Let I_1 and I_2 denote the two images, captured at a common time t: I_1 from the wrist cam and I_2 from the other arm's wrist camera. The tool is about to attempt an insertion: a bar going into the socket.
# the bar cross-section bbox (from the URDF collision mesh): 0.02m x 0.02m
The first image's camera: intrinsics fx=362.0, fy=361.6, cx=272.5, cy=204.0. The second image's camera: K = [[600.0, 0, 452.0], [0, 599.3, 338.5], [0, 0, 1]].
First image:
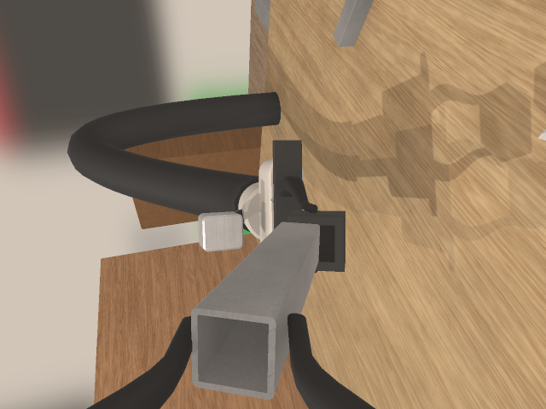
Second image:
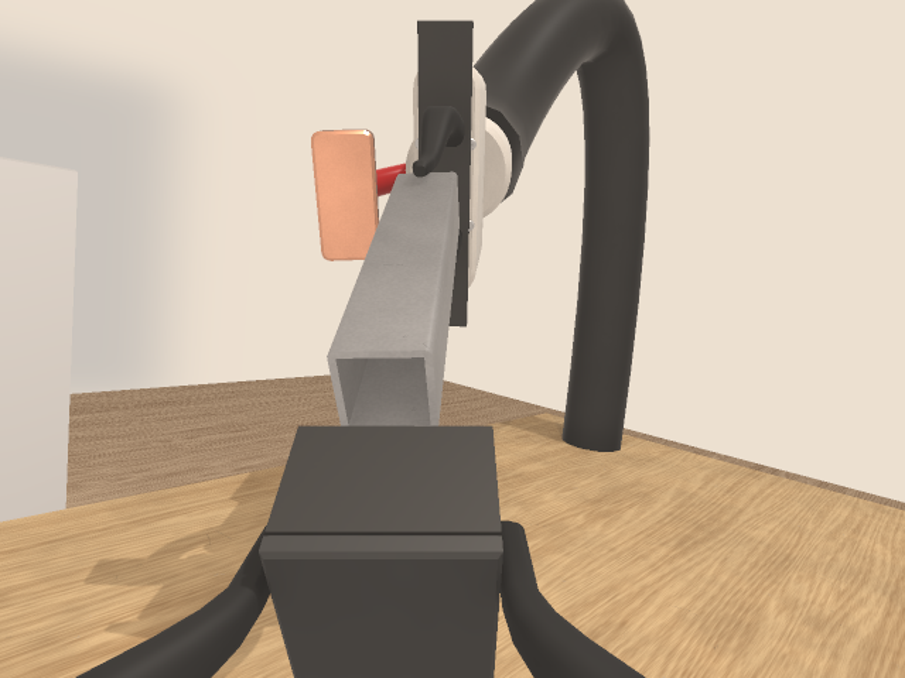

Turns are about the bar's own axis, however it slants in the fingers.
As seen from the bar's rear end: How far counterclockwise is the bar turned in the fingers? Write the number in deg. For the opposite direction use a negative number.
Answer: -3
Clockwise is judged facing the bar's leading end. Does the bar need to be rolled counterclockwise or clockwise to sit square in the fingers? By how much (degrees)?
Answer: Clockwise, 3 degrees
